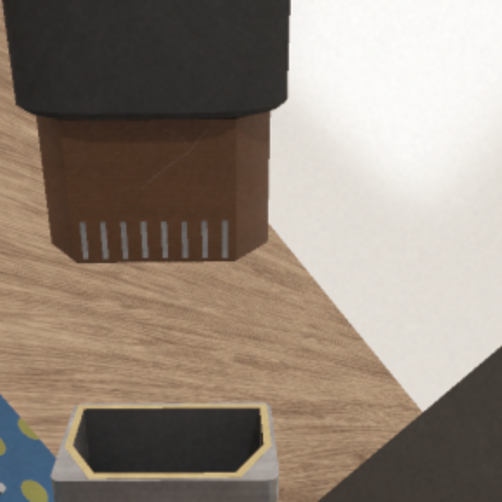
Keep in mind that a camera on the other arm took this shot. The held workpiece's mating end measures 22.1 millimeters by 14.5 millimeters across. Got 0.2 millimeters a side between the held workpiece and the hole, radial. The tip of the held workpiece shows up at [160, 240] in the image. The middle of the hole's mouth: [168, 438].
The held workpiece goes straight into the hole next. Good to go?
Yes. It's lined up and straight, so guide it straight in.

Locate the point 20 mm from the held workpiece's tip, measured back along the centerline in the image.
[150, 24]

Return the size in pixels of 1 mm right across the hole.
8.4

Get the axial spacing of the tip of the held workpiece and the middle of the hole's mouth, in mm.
24 mm

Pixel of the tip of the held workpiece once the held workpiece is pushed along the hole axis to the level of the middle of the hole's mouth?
[169, 437]

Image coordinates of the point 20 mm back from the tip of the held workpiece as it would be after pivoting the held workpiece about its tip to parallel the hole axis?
[150, 24]
